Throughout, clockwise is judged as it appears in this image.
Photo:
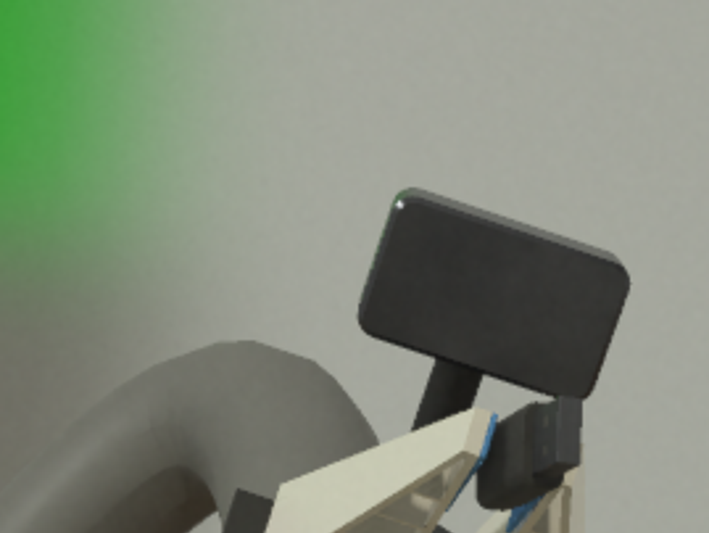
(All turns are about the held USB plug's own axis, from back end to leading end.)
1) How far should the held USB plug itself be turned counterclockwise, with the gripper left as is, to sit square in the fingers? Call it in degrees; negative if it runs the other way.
-14
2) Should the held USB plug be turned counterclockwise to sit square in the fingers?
No
